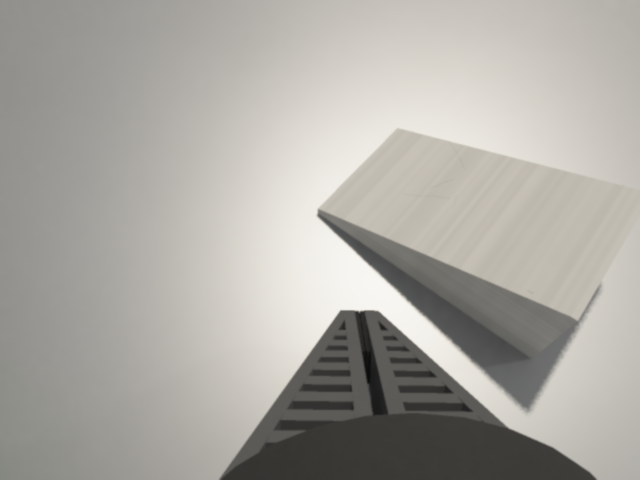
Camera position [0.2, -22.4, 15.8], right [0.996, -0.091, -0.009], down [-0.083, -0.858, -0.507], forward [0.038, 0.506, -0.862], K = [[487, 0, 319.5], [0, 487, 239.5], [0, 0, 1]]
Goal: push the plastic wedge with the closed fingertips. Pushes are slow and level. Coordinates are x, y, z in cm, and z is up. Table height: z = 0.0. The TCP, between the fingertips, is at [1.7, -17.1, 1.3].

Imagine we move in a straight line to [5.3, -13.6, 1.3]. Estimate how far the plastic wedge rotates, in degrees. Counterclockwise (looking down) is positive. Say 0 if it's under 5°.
-19

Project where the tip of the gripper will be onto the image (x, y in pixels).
[446, 221]
